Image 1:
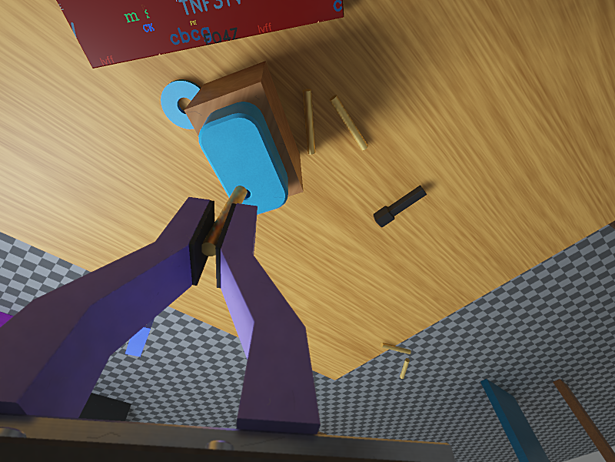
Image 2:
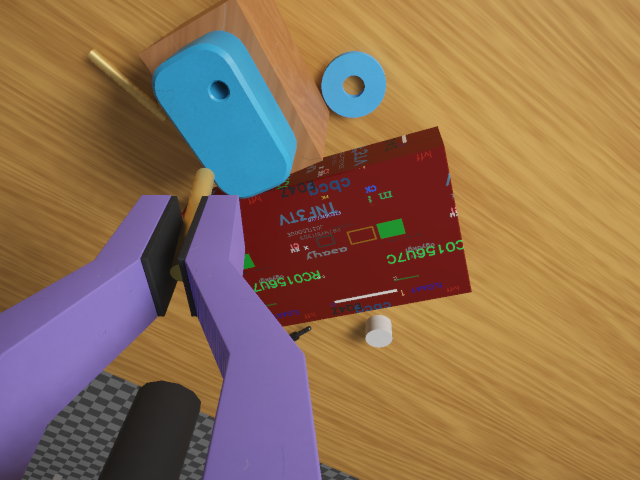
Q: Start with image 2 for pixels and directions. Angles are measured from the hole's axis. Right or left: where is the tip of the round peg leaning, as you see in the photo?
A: left

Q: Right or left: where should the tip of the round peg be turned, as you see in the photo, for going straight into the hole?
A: right

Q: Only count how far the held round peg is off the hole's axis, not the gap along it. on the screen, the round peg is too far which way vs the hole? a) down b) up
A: a

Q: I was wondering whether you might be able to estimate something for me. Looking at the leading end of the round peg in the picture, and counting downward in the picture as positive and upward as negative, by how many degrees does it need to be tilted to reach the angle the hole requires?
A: +3°

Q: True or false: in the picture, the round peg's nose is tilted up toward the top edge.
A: True
